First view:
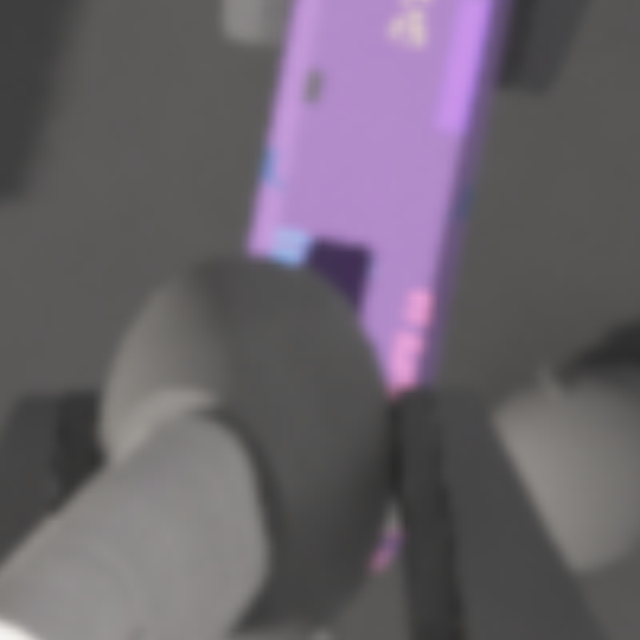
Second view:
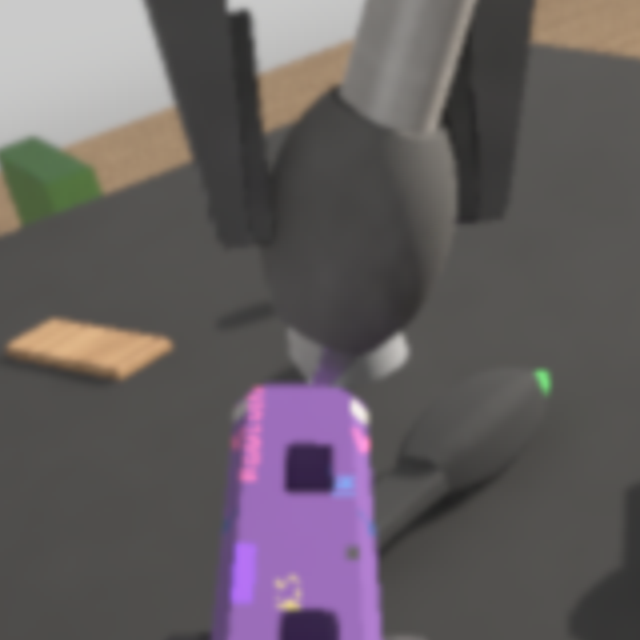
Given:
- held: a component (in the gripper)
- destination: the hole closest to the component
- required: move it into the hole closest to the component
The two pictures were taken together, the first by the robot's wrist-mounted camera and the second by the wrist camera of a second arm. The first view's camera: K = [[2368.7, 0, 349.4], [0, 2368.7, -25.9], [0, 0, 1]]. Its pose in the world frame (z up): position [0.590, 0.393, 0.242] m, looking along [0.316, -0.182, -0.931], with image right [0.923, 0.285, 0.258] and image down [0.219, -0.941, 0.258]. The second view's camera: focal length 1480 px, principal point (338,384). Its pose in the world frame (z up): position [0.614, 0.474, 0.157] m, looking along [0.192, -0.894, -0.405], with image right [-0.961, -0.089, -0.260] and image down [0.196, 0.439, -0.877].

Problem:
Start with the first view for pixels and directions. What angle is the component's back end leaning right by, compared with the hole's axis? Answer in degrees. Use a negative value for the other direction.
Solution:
-13.6
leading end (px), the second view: (311,369)
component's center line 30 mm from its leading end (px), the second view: (392,90)
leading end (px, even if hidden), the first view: (324,366)
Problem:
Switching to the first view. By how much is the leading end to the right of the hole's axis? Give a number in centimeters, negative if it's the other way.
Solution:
-0.01
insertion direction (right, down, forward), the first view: [0.02, -0.18, 0.98]
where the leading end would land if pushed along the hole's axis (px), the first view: (328,312)
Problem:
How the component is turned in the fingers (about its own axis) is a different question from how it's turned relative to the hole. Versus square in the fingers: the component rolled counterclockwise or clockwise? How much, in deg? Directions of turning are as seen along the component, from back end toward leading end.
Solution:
counterclockwise, 10.7 degrees
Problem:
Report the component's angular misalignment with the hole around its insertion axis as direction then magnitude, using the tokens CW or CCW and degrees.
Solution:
CCW 21.7
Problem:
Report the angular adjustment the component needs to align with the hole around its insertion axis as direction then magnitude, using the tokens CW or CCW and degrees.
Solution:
CW 21.7
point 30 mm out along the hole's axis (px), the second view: (314,198)
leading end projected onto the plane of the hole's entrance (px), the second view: (309,467)
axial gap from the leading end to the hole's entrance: 1.16 cm
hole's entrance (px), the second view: (309,467)
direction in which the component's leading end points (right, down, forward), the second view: [-0.26, 0.87, 0.42]
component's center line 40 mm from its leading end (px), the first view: (126,597)
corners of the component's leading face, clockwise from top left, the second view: (289,354), (312,356), (334,385), (311,384)
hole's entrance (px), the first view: (329,312)
